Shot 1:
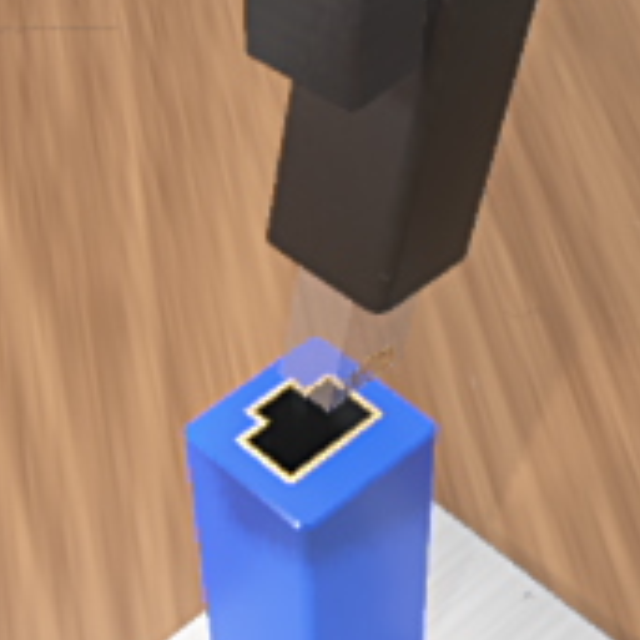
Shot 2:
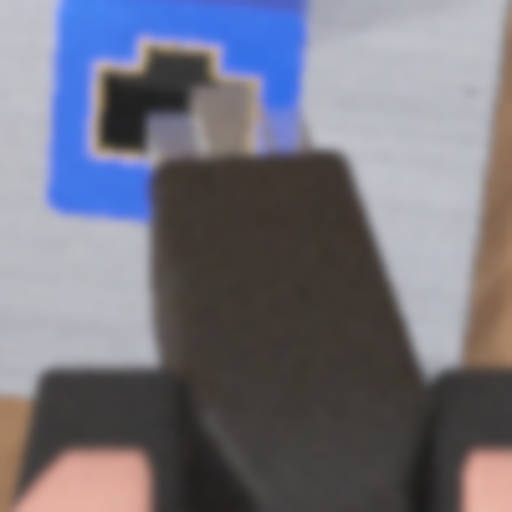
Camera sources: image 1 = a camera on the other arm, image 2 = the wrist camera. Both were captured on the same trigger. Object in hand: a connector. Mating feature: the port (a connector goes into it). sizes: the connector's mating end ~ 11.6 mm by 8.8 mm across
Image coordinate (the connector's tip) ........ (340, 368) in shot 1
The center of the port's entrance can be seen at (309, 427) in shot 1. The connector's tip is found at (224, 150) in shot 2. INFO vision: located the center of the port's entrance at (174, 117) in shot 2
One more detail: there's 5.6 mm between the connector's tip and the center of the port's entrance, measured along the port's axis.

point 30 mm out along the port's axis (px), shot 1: (302, 202)
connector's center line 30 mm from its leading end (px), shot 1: (396, 114)
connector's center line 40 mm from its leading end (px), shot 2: (297, 425)
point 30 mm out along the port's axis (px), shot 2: (139, 276)
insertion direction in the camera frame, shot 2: [0.03, -0.42, 0.91]
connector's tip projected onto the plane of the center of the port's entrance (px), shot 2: (229, 123)
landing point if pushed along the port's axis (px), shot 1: (340, 405)

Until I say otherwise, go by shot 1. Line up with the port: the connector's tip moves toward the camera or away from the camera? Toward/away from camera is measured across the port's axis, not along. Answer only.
toward

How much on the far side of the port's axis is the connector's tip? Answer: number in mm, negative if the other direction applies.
3

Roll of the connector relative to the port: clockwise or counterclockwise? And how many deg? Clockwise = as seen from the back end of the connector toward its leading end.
counterclockwise, 5.5°

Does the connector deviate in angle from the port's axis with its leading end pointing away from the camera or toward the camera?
toward

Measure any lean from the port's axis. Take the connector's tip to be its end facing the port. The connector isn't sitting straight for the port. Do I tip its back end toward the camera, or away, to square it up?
Toward

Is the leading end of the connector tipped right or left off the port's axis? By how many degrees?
left, 9.9°
